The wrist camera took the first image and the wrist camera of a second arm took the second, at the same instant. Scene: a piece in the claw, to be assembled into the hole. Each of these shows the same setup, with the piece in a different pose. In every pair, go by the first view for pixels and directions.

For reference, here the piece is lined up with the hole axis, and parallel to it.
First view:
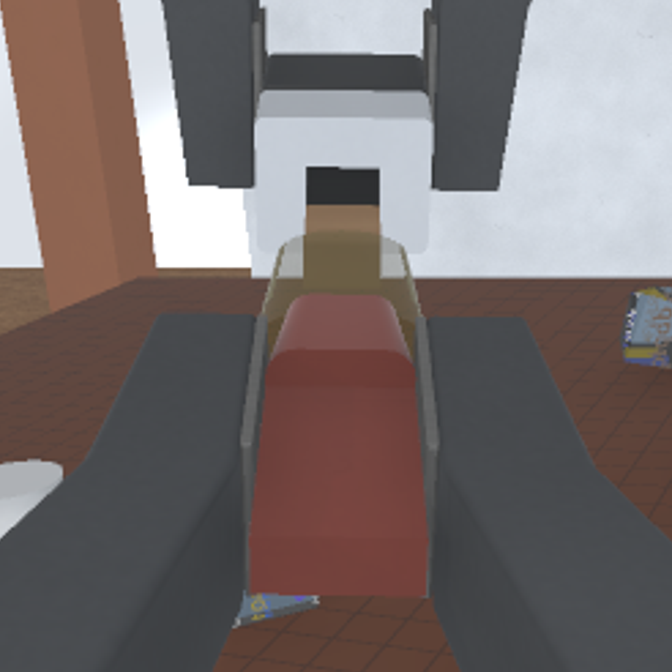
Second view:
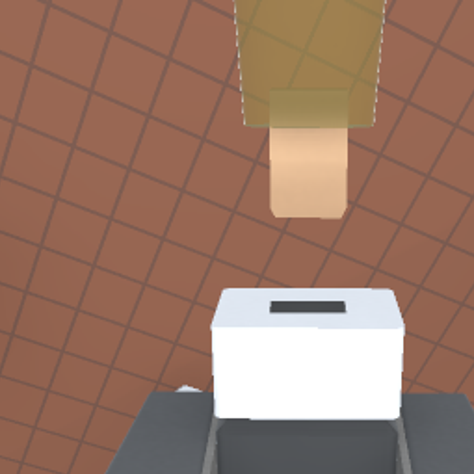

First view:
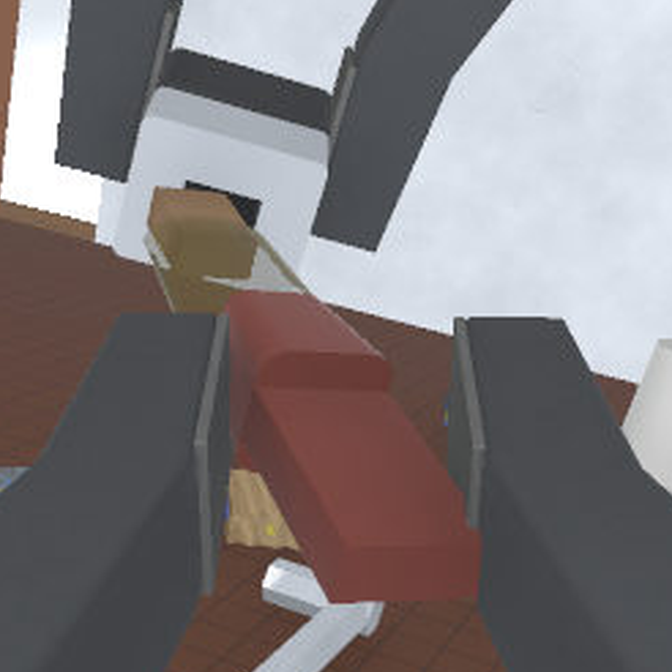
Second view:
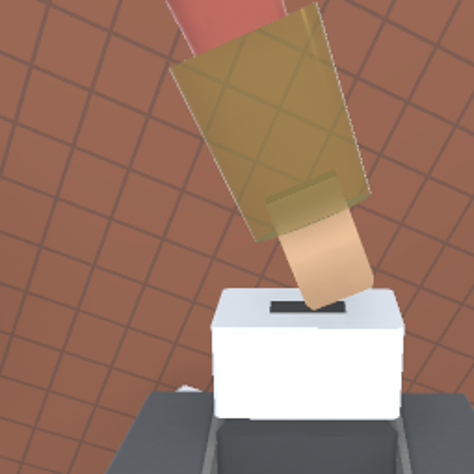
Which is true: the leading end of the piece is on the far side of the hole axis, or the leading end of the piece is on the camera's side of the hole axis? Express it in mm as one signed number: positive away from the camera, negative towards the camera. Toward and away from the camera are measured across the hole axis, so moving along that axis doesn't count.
-0.1
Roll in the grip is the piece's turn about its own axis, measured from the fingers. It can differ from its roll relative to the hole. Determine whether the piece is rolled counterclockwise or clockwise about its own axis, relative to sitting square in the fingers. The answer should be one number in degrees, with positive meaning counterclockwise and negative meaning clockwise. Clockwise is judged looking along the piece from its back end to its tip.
-16
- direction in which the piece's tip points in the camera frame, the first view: [-0.36, -0.52, 0.78]

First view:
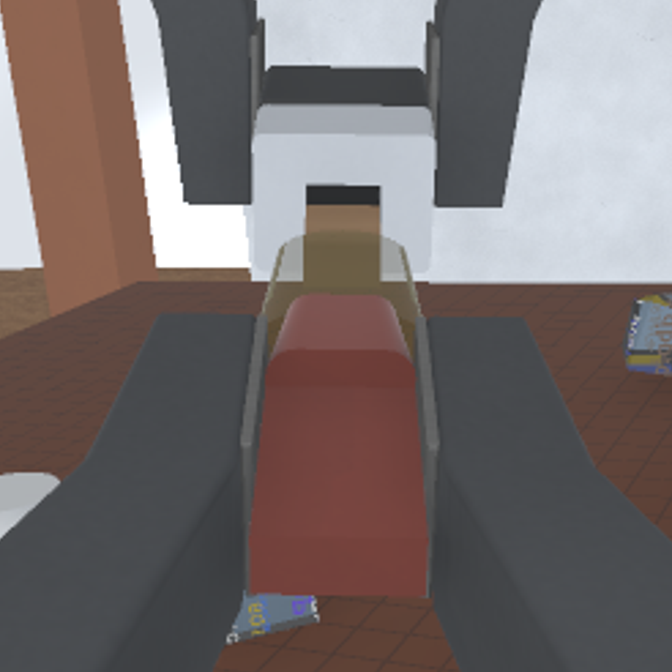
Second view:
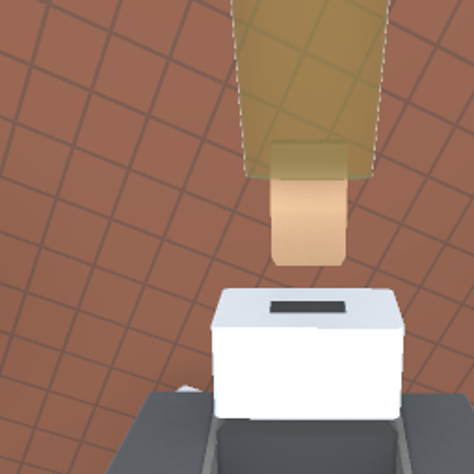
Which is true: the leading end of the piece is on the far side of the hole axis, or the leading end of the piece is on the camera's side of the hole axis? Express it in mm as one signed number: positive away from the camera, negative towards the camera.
-0.2
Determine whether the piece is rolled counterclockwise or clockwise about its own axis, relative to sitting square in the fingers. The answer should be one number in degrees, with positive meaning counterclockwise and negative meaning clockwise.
0
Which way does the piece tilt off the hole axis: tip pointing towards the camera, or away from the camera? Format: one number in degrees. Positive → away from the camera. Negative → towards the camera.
0
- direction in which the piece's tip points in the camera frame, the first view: [0.01, -0.49, 0.87]

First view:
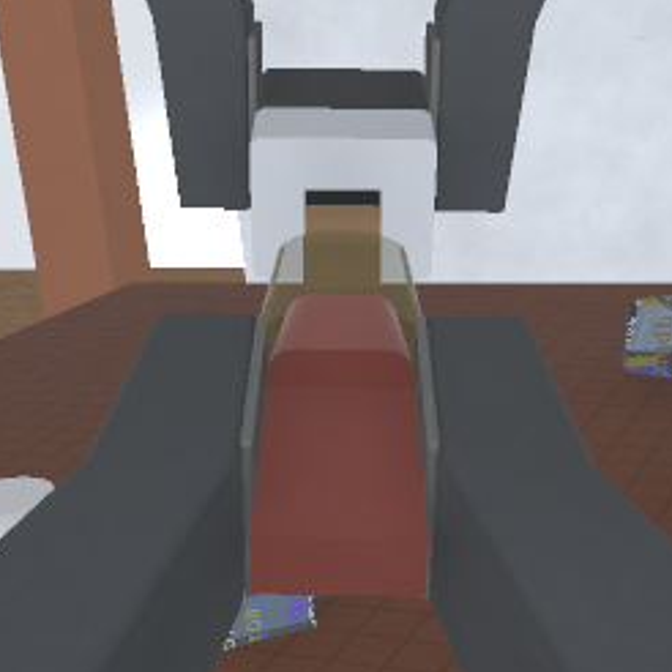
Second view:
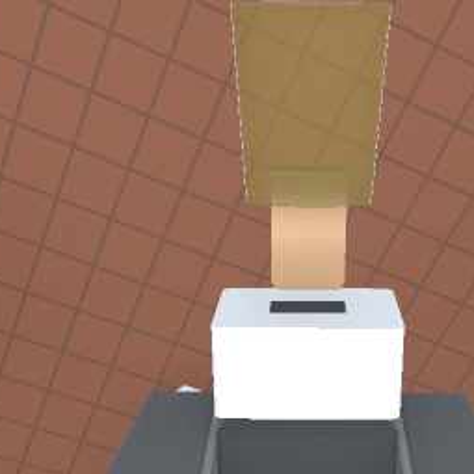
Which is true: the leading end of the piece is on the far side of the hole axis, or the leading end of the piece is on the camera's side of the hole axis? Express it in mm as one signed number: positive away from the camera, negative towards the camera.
0.2
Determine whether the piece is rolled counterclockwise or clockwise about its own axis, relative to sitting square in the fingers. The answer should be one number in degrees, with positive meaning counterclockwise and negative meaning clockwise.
0
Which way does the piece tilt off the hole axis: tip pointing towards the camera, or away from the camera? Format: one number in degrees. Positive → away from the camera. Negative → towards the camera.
0
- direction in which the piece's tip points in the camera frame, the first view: [0.01, -0.49, 0.87]

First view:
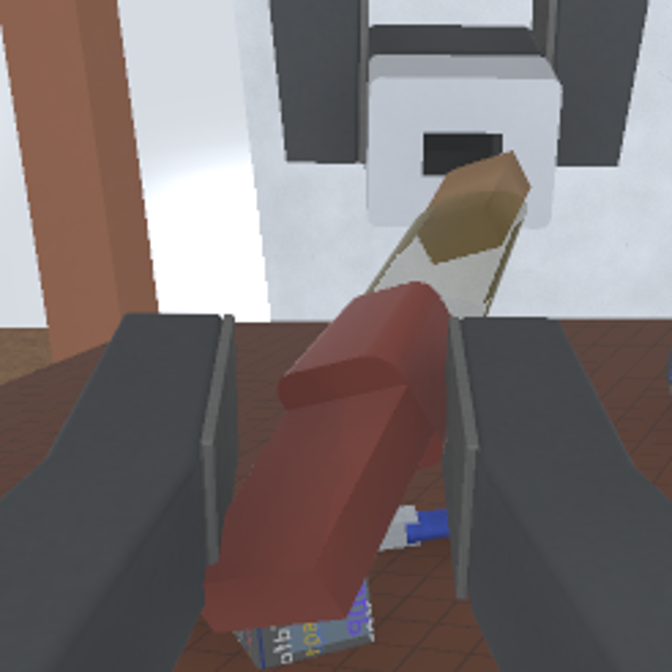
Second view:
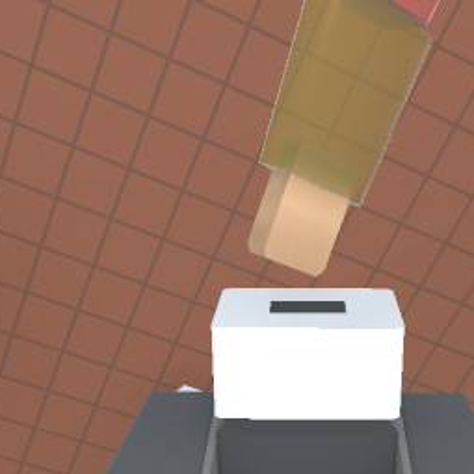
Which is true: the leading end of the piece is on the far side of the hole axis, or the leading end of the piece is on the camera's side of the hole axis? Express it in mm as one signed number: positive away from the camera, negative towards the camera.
1.3
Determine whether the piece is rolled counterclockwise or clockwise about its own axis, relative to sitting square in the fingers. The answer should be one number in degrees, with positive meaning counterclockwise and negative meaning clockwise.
31
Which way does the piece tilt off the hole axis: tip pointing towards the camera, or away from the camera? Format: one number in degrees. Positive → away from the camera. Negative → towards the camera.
-7
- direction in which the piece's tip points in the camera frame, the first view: [0.35, -0.61, 0.71]
